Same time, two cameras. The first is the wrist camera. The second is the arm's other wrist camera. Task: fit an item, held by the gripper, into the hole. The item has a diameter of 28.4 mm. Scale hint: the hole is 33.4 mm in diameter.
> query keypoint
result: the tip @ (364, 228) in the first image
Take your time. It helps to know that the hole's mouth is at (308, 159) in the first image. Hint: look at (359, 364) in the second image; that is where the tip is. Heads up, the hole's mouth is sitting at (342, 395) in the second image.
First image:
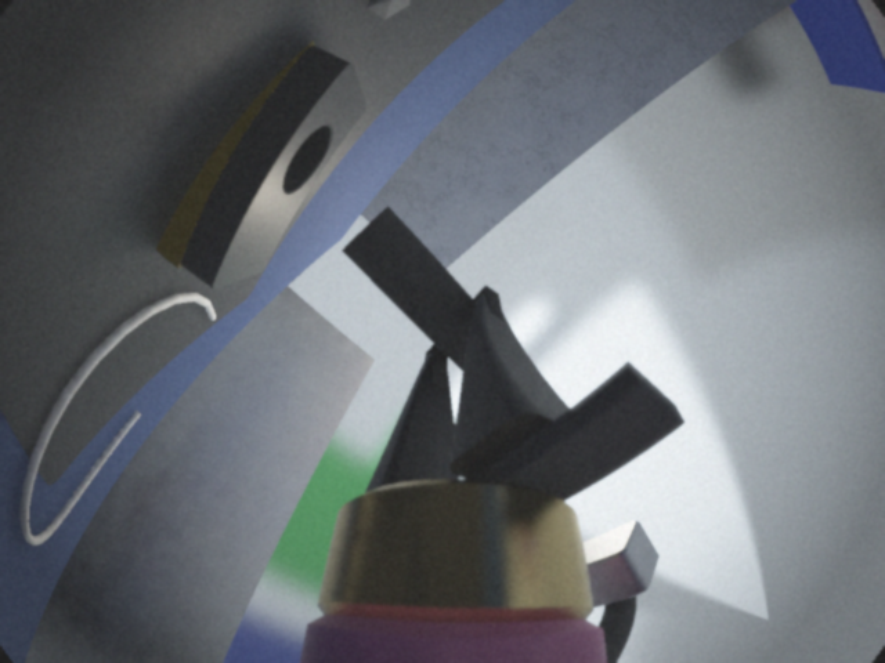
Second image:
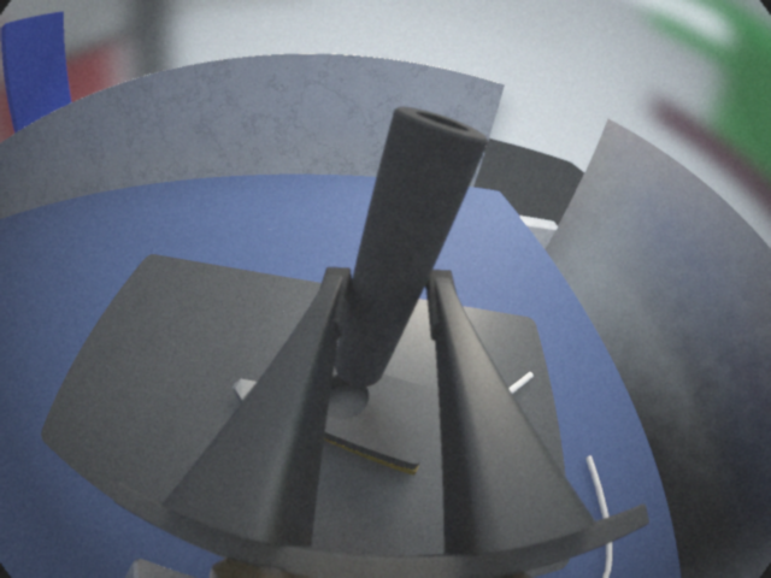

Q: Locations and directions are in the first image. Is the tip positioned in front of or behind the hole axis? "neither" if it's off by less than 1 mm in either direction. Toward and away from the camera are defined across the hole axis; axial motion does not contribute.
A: behind
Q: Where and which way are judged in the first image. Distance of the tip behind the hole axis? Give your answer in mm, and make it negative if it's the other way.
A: 6.6
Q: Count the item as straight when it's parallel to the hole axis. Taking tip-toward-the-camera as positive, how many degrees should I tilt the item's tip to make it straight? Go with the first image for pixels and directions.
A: -5 degrees
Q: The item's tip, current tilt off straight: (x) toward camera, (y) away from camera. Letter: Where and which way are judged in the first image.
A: x
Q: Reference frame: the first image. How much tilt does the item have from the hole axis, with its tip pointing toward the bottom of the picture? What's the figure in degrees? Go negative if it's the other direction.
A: -13
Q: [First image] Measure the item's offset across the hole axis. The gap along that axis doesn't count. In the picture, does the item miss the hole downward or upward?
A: It misses downward in the picture.
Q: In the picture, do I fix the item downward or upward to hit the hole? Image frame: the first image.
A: Fix it upward in the picture.
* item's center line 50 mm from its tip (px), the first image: (439, 306)
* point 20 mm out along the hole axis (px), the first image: (345, 182)
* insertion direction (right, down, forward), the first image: [-0.81, -0.53, -0.25]
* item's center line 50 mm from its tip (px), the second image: (379, 305)
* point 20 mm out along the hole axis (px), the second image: (339, 381)
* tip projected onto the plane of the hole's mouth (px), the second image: (363, 394)
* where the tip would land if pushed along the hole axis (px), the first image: (297, 185)
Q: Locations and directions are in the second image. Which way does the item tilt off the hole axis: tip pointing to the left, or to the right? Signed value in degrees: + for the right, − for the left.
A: -13
